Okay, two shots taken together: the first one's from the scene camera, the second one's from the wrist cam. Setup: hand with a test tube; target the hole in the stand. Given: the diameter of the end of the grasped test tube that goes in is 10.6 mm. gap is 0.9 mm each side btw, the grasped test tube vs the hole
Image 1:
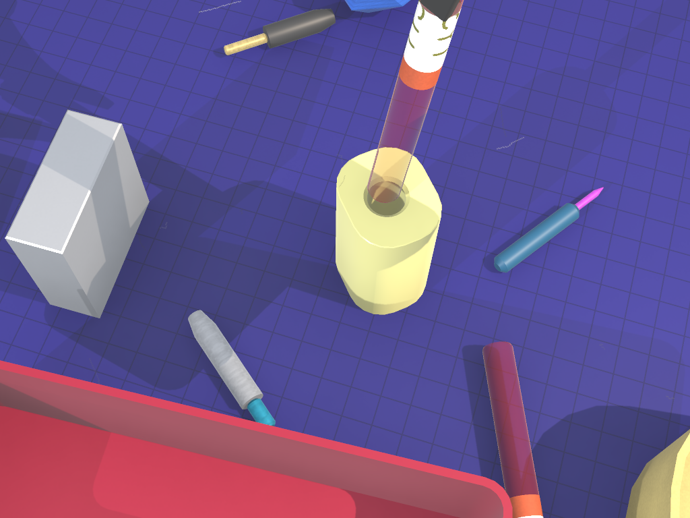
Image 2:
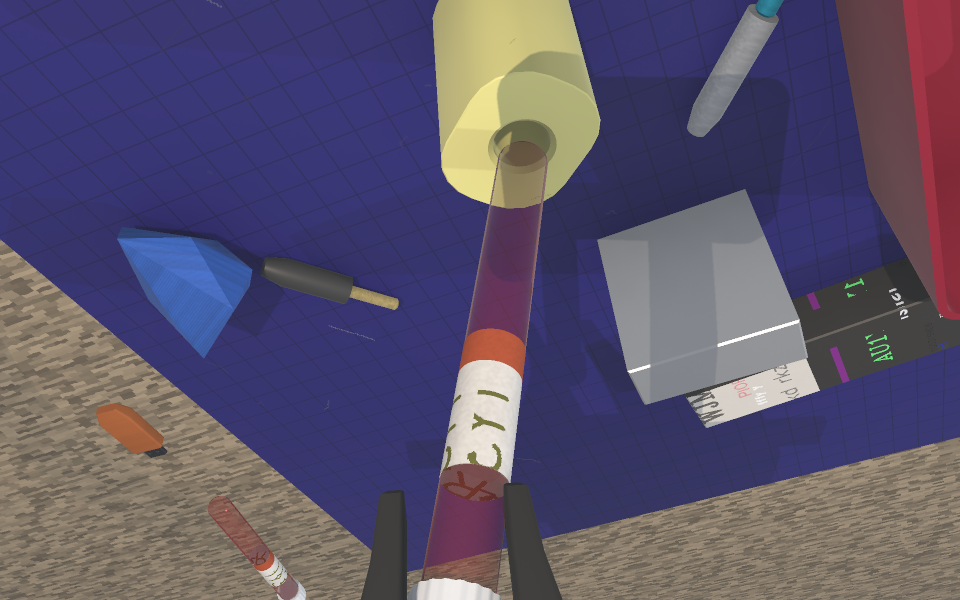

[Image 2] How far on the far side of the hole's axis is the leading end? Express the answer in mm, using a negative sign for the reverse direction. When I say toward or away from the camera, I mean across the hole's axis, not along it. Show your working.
Image 2: leading end at (523, 159), hole at (522, 147)
Image 1: leading end at (383, 190), hole at (386, 196)
Let g be the gap along the axis, d the offset away from image 2's camera, and s the offset to the right in image 2
s ≈ -0.2 mm
In image 2 it looks 2.5 mm out along the axis: 0.63 g + 0.78 d = 2.5
In image 1 it looks -1.2 mm across the axis (right is positive): -0.92 d - 0.4 s = -1.2
Solving: g = 2.2 mm, d = 1.4 mm
So: 1.4
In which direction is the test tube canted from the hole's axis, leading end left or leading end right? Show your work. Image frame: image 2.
Leading end at (523, 159)
50 mm back along its center line: (496, 339)
If it were straight, that would be at (553, 343)
The difference has a component of 55.3 px left
At about 5.79 px/mm, that's 55.3 / 5.79 = 9.6 mm
Its back end leans asin(9.6 / 50) = 11° that way, so its leading end points right
So: right
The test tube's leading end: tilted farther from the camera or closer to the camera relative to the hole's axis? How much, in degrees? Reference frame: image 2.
farther, 3°
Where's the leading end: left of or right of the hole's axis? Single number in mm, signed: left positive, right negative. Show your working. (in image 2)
Leading end at (523, 159), hole at (522, 147)
Gap along the axis ≈ 2.2 mm
Pushed straight in, it lands at (522, 152)
Its miss has a component of 1.0 px left
Scale that way ≈ 4.72 px/mm
Offset = 1.0 / 4.72 = 0.2 mm
So: 0.2
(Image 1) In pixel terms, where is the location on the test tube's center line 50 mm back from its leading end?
(416, 80)
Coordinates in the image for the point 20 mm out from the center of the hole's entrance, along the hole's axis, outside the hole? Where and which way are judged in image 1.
(390, 164)
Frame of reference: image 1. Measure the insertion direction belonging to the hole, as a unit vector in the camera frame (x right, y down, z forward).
[-0.01, 0.43, 0.90]
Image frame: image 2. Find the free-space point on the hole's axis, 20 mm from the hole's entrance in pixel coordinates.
(532, 211)
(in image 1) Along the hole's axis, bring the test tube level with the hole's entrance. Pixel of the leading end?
(383, 193)
